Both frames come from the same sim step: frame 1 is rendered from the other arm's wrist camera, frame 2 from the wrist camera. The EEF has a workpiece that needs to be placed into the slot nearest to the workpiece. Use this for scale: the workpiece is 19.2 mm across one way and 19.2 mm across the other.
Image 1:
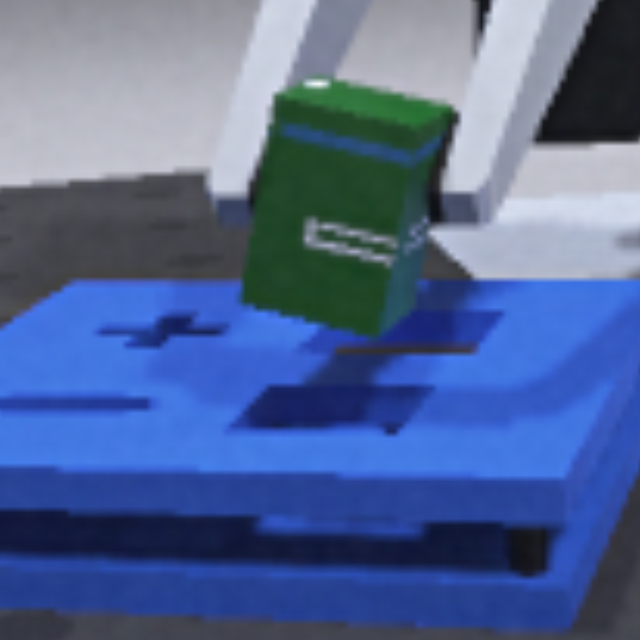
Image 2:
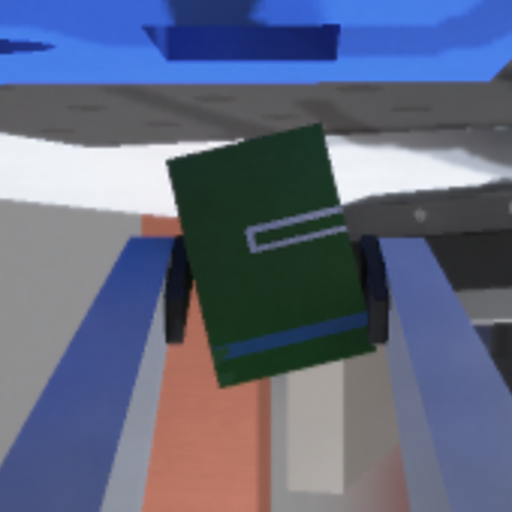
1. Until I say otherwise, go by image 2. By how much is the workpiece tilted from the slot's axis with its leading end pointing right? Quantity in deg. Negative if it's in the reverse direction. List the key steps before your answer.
Leading end at (245, 150)
20 mm back along its center line: (281, 302)
If it were straight, that would be at (245, 306)
The difference has a component of 36.6 px right
At about 7.84 px/mm, that's 36.6 / 7.84 = 4.7 mm
Its tail end leans asin(4.7 / 20) = 14° that way, so its leading end points left
Final answer: -14

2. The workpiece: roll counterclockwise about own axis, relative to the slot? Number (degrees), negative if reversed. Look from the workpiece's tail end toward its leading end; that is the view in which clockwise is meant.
-2
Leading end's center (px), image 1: (328, 306)
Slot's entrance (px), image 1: (332, 407)
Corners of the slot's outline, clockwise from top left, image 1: (222, 430), (271, 383), (437, 385), (398, 433)
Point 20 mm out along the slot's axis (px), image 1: (323, 261)
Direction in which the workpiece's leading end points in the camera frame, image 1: [-0.16, 0.93, 0.33]
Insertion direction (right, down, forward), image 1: [0.07, 0.96, 0.27]
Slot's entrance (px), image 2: (246, 45)
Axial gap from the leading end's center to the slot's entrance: 13.7 mm
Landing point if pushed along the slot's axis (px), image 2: (245, 43)
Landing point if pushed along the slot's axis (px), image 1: (333, 405)

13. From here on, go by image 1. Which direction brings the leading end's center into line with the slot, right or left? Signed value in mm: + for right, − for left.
-0.2

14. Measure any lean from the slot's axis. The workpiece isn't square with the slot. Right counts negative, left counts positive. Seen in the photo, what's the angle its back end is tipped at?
-13°
